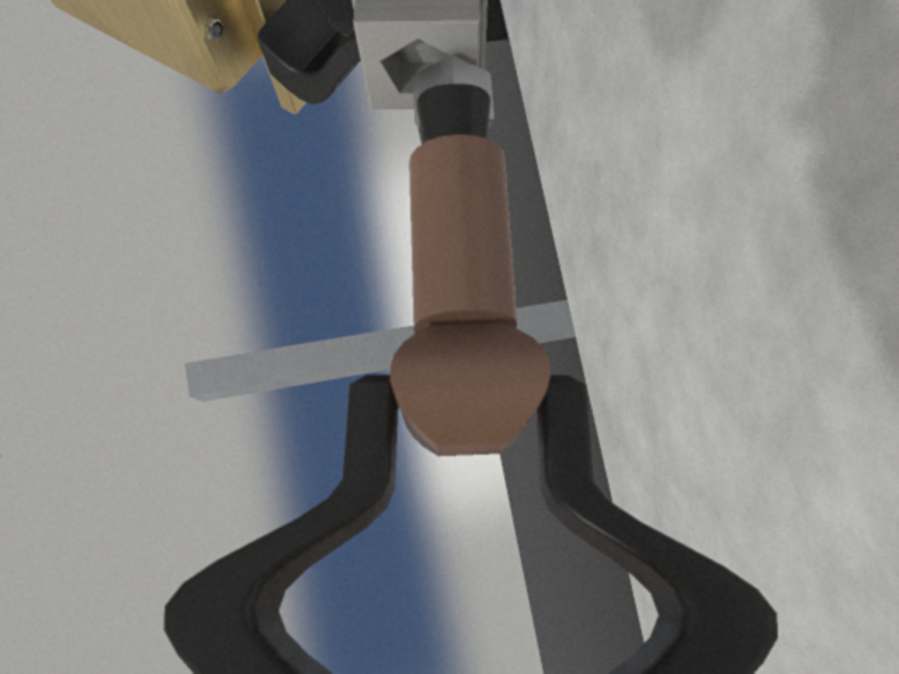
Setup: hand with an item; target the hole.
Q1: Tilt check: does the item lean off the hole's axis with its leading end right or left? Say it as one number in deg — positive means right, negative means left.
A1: -3.2
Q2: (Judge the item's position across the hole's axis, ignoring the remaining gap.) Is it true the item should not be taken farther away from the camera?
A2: Yes
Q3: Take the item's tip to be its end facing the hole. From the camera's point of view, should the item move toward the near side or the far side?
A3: Toward the near side.
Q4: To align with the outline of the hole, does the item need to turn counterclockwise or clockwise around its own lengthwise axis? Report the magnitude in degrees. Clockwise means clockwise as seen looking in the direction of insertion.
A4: 1.5 degrees counterclockwise
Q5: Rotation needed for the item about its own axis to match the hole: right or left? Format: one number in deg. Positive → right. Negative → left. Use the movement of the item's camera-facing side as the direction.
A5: -1.5
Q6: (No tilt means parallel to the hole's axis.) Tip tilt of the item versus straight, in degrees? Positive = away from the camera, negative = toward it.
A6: -3.8°
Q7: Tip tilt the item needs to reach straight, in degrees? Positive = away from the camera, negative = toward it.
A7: +3.8°
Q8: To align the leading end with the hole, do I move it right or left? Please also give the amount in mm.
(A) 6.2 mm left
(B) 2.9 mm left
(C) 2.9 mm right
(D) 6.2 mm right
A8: A
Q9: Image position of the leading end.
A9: [451, 80]
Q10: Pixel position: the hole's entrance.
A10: [420, 70]
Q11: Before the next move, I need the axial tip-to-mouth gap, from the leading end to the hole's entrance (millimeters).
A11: 0.8
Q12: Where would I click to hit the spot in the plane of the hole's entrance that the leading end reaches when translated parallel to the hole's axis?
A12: [451, 77]
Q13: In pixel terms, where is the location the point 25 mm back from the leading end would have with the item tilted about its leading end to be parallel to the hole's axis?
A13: [450, 187]
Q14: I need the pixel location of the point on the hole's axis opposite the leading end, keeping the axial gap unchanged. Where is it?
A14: [420, 73]
